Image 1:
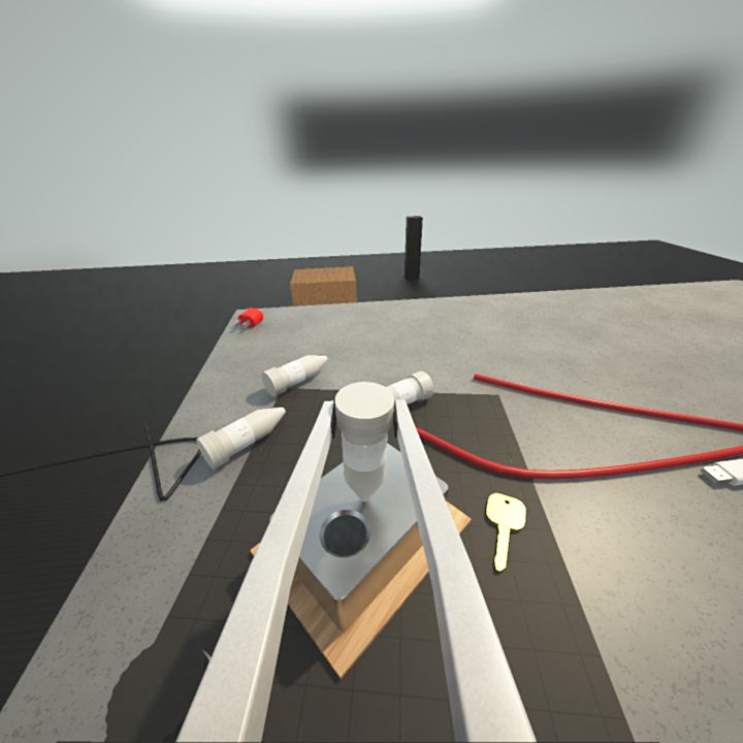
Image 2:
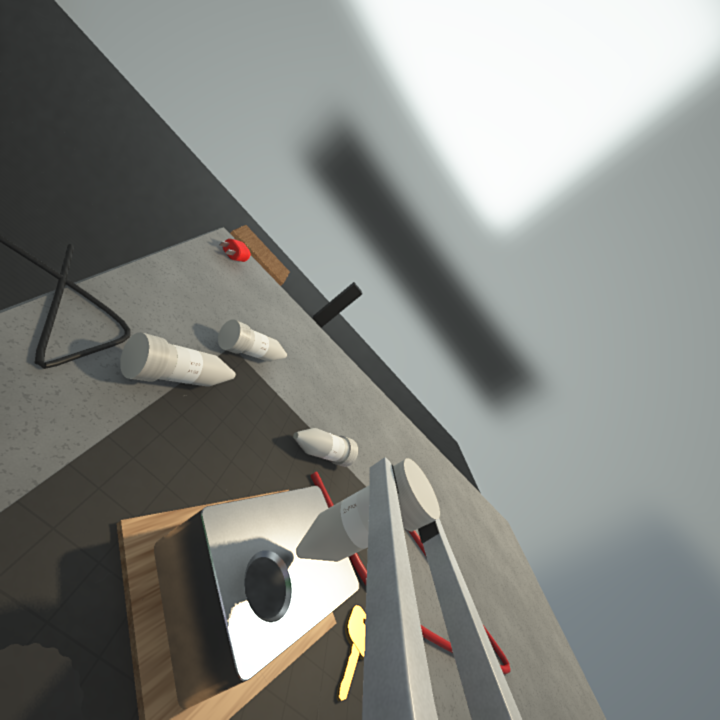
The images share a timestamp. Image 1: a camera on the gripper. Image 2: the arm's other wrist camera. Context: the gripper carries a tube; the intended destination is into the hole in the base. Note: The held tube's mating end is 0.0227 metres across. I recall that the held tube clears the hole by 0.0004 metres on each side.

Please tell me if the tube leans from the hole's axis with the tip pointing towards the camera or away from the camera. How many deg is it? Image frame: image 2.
1 degree towards

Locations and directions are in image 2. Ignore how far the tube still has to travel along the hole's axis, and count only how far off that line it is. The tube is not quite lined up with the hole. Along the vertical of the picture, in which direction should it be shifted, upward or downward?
Downward

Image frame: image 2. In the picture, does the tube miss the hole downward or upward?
It misses upward in the picture.

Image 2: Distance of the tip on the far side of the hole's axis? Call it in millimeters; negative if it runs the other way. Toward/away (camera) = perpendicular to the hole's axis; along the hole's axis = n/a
+21.1

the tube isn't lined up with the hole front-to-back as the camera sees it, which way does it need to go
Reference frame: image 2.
forward, toward the camera

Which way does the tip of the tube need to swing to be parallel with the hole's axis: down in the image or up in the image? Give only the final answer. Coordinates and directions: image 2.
Down

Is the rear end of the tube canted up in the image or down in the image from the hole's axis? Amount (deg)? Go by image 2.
2 degrees down

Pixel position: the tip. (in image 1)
(364, 497)

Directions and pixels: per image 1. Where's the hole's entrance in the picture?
(345, 532)

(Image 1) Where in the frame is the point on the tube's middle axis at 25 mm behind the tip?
(364, 468)

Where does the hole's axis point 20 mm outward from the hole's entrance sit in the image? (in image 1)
(342, 509)

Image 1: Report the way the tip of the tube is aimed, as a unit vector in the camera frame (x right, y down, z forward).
[-0.01, 0.84, 0.55]

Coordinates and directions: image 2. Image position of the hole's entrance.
(269, 584)

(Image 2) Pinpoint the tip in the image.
(299, 552)

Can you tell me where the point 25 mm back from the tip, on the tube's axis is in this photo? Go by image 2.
(338, 531)

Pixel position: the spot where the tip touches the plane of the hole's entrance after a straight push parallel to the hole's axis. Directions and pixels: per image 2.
(294, 555)

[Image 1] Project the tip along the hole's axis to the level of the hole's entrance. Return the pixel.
(364, 501)

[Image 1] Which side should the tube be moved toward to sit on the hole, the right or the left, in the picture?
left
